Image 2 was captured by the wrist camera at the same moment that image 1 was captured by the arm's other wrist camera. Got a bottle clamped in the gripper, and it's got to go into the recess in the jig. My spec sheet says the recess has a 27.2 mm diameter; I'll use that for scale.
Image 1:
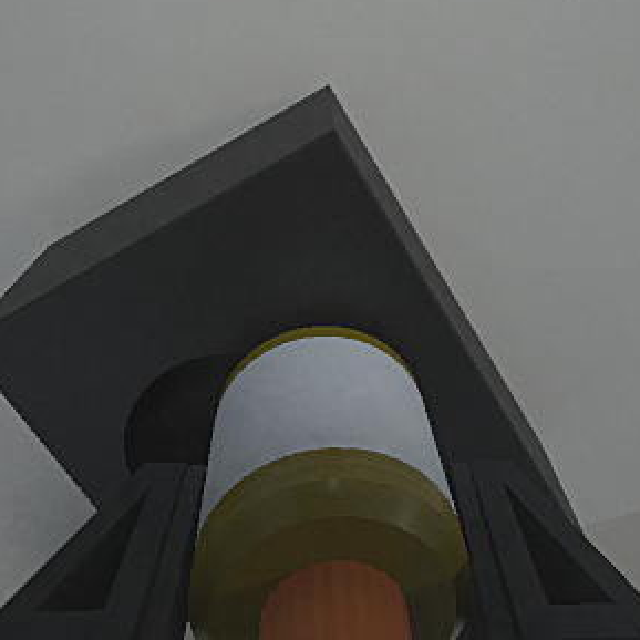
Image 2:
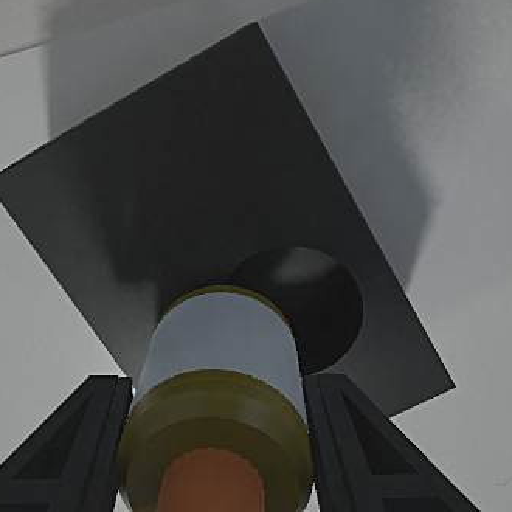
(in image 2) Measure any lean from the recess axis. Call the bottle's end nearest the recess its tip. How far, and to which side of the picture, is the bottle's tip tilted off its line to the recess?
2° to the right
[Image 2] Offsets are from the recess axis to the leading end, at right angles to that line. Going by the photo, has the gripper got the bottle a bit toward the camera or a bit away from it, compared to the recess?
A bit away from the camera, 5 mm.
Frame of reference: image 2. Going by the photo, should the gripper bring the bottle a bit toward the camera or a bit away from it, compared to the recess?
A bit toward the camera, 5 mm.
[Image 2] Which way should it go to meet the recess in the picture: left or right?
Right
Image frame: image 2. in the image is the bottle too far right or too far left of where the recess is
too far left
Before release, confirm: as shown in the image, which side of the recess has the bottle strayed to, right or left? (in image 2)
Left
